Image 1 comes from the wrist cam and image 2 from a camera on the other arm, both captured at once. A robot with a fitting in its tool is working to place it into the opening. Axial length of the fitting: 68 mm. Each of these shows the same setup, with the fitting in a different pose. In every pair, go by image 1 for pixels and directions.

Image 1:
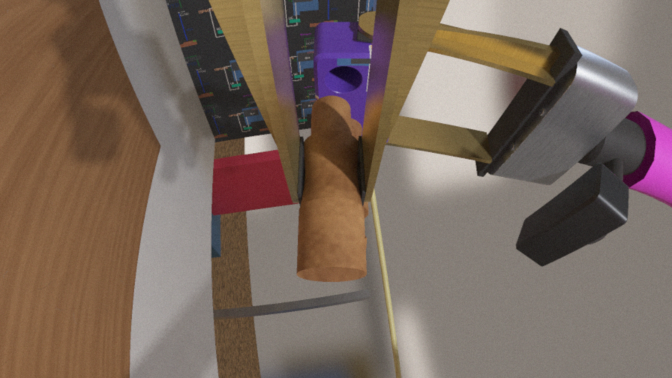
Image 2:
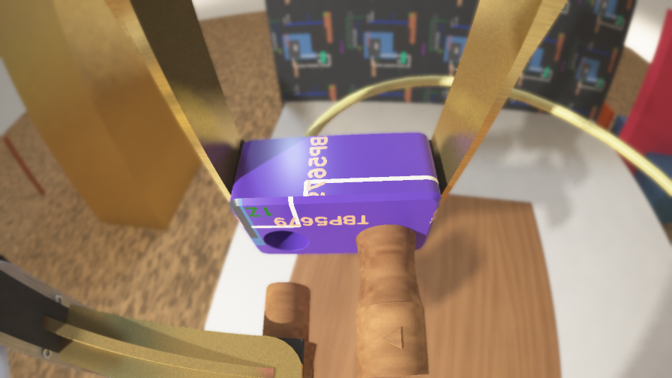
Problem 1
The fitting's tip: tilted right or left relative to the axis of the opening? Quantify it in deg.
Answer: 0°

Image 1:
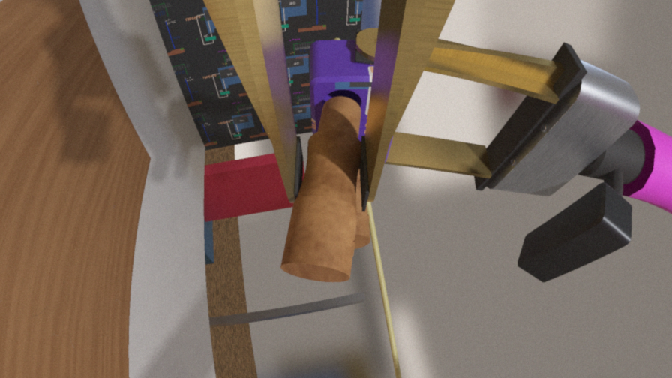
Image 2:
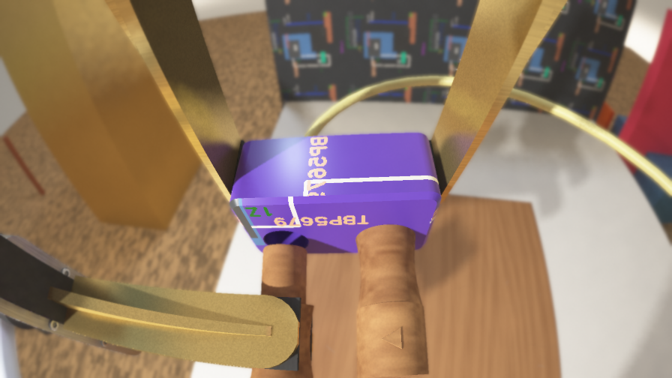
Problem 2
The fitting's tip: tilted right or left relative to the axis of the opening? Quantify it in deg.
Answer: 11° right

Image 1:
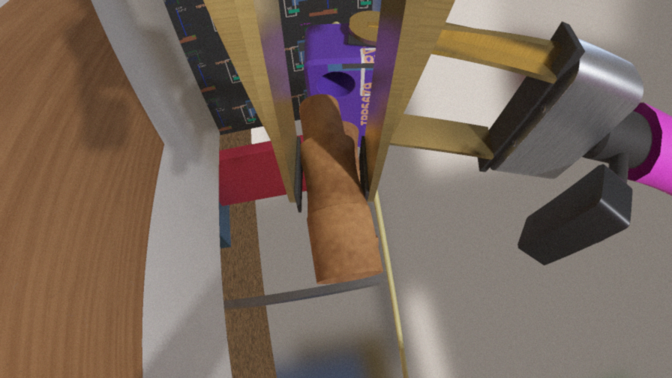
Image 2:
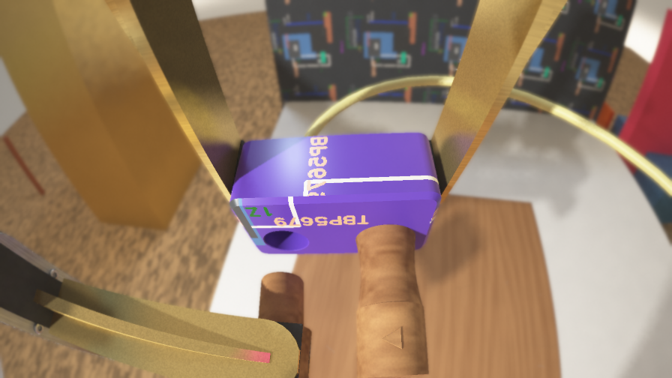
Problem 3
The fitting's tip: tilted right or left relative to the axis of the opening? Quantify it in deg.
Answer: 8° left

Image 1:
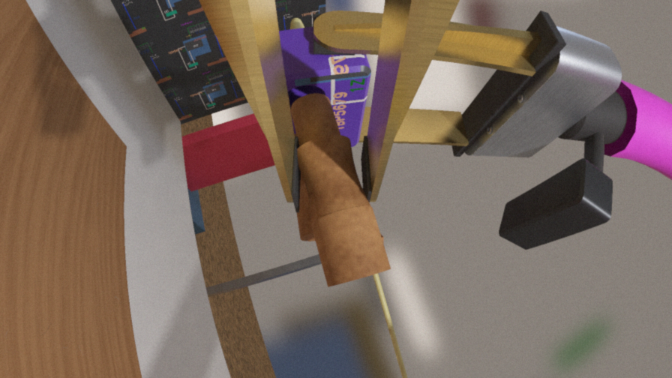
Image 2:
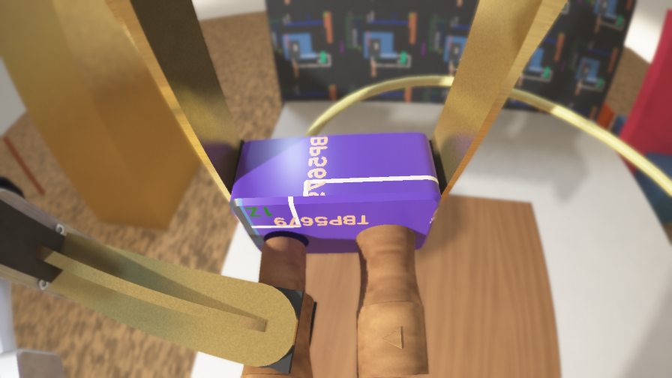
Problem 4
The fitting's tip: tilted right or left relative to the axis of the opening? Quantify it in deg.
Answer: 6° left
